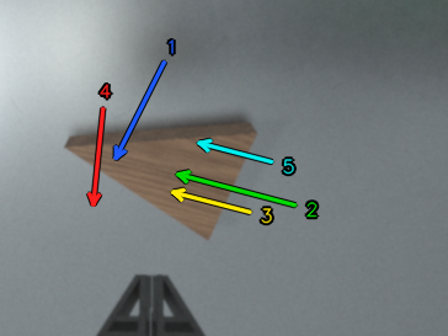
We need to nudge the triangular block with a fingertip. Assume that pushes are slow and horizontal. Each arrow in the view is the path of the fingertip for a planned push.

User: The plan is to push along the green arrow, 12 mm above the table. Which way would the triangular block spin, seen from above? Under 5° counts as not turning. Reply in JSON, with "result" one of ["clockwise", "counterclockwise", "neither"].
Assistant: {"result": "neither"}
